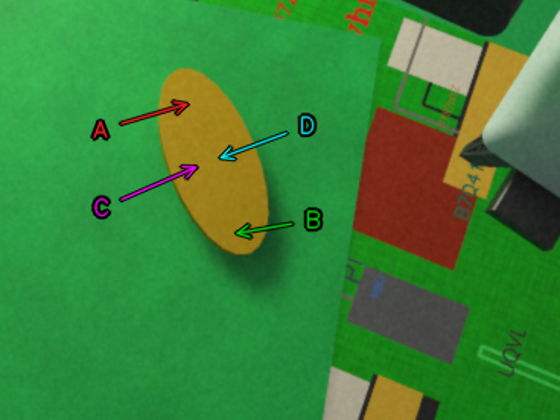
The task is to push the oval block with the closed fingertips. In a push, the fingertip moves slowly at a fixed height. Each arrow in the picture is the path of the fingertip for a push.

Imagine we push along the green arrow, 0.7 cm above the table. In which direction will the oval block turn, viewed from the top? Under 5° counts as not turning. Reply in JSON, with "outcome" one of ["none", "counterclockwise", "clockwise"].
{"outcome": "clockwise"}
